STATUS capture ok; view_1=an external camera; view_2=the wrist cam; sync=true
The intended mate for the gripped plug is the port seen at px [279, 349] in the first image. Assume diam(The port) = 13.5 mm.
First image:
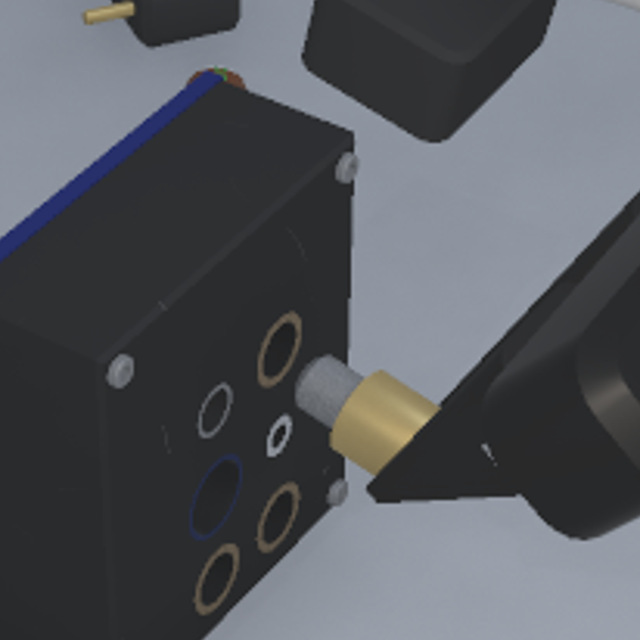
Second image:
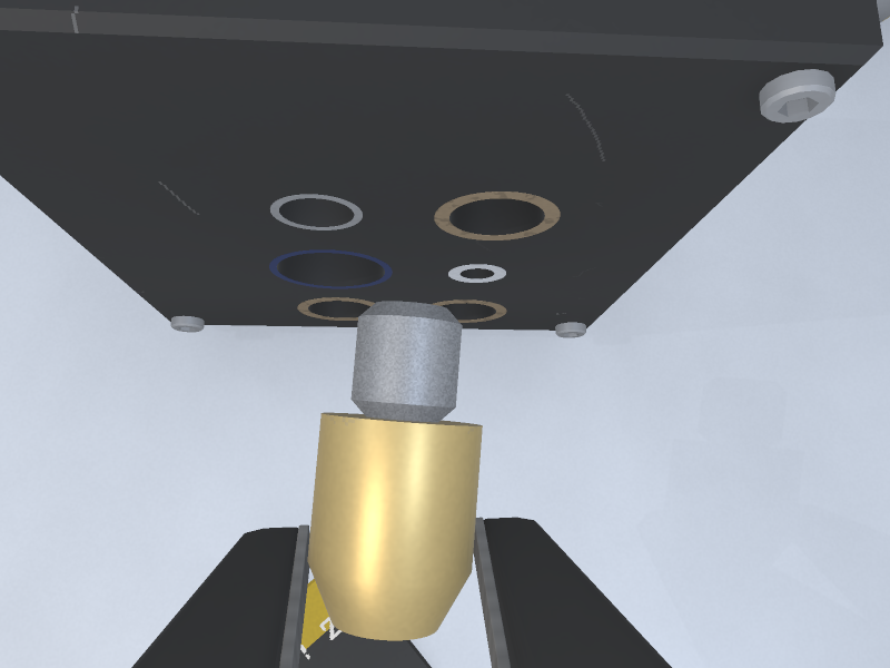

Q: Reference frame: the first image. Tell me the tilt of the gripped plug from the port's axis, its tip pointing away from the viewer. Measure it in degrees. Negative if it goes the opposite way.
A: -3
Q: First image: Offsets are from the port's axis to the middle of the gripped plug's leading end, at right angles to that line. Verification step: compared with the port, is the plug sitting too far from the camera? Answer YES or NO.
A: NO
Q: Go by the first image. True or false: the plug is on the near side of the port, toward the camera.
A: True
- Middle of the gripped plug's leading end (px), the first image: (307, 376)
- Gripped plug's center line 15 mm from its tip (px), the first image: (362, 412)
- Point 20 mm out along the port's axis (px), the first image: (355, 382)
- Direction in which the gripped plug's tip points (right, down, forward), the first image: [-0.78, -0.55, 0.31]
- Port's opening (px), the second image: (496, 217)
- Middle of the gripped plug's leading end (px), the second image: (411, 306)
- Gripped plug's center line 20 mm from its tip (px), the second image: (398, 468)
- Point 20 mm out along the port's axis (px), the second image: (499, 356)
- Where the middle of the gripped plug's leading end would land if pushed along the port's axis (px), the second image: (412, 192)
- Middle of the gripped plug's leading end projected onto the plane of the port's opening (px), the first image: (248, 351)
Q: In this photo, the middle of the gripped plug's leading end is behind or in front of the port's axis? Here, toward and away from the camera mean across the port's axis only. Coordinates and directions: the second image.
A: In front
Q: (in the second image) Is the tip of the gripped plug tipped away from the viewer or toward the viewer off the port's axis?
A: Toward
